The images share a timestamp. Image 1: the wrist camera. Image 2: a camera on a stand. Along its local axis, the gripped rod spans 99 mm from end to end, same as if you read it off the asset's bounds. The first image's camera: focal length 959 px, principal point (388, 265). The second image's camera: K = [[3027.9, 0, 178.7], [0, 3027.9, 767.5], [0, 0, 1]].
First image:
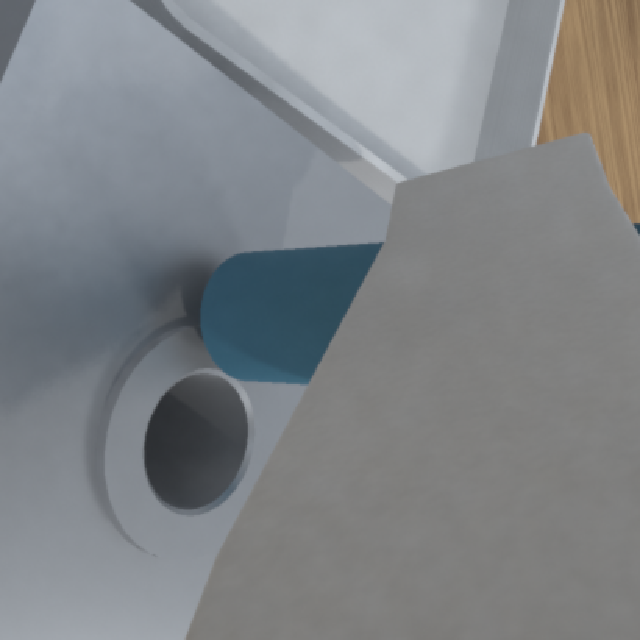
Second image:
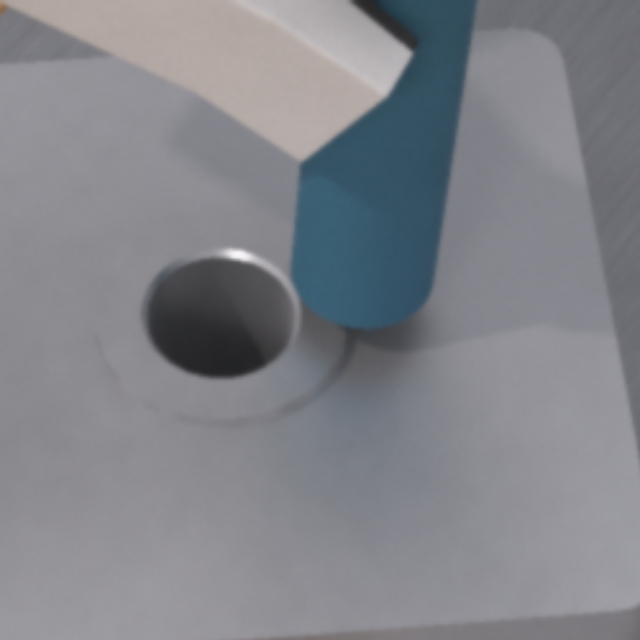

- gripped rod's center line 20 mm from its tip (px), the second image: (374, 177)
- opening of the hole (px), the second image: (221, 313)
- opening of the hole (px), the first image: (202, 441)
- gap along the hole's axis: 4.5 mm
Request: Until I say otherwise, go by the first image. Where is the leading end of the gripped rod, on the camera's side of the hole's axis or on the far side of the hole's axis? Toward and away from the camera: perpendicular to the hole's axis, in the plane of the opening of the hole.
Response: far side
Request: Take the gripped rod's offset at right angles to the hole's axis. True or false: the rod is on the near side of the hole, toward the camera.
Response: False
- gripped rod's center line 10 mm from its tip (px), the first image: (294, 316)
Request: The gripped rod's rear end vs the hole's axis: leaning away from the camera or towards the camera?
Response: towards
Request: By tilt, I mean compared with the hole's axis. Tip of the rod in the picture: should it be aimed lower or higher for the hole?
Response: higher
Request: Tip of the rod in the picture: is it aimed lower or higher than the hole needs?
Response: lower
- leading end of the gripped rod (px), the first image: (251, 316)
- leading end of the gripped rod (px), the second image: (362, 272)
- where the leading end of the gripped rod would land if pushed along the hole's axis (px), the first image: (232, 315)
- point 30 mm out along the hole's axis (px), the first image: (345, 469)
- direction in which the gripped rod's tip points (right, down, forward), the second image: [-0.03, 0.52, 0.85]
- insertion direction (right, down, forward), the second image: [0.00, 0.47, 0.88]
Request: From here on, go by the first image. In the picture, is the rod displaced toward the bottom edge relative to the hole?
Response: No
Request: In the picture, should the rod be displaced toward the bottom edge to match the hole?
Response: Yes
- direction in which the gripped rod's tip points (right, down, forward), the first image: [-0.77, 0.04, 0.64]
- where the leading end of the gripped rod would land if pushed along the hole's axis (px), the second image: (360, 291)
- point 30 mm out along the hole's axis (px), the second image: (223, 182)
